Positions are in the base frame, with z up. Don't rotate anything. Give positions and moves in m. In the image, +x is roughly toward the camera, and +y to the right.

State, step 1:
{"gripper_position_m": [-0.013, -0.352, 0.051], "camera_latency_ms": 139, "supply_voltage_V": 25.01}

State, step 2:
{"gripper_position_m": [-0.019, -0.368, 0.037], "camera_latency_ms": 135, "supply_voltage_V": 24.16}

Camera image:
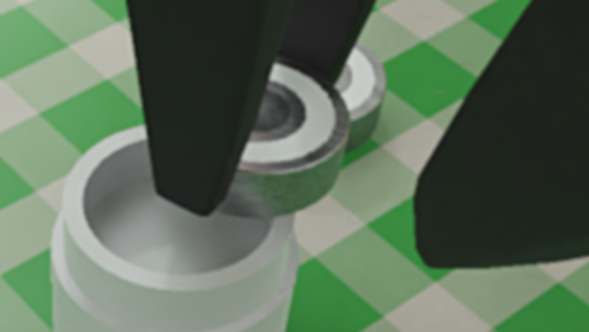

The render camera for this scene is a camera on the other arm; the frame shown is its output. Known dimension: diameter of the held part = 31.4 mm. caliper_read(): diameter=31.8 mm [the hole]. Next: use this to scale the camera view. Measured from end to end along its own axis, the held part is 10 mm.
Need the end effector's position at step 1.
[-0.013, -0.352, 0.051]
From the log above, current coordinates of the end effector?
[-0.019, -0.368, 0.037]
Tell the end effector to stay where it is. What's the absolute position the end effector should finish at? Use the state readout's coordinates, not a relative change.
[-0.019, -0.368, 0.037]
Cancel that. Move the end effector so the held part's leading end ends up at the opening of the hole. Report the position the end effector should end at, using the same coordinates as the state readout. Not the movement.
[-0.007, -0.379, 0.036]
